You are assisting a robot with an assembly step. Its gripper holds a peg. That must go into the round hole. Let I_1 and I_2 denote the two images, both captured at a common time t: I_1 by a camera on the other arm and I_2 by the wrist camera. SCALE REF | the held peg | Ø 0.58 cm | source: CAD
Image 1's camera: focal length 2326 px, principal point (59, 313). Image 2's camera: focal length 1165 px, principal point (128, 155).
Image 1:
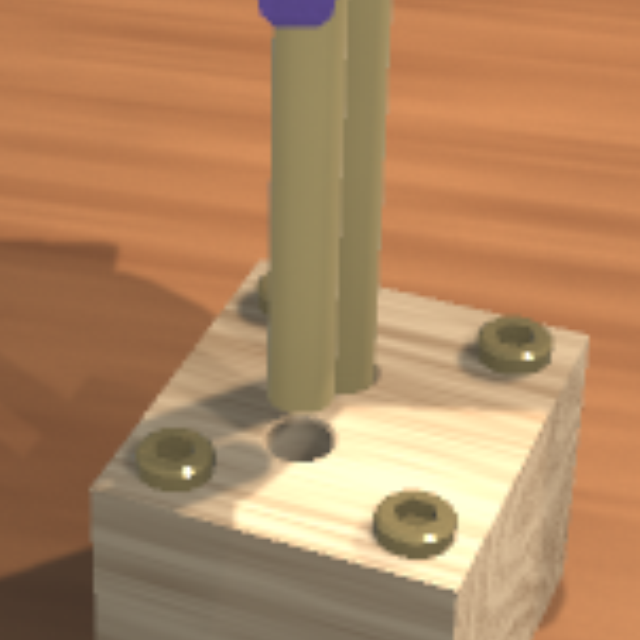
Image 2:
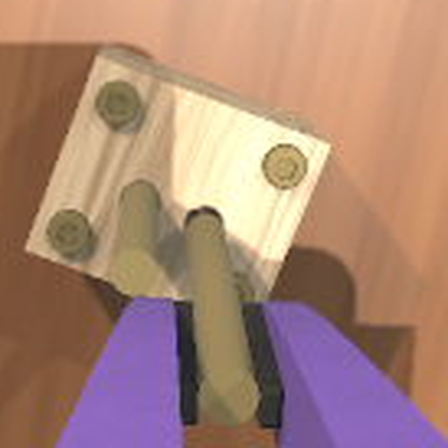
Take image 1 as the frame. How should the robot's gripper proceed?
It's lined up and straight, so guide it straight in.
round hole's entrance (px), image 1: (299, 438)
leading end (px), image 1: (300, 393)
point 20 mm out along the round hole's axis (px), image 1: (303, 246)
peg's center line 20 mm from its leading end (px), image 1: (305, 195)
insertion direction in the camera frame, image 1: [0.04, 0.82, 0.57]
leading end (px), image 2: (205, 232)
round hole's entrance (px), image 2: (204, 225)
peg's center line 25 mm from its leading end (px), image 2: (211, 277)
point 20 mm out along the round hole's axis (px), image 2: (209, 258)
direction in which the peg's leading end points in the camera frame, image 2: [0.03, -0.17, 0.99]
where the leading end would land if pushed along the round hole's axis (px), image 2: (204, 225)
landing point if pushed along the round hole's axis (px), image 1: (299, 438)
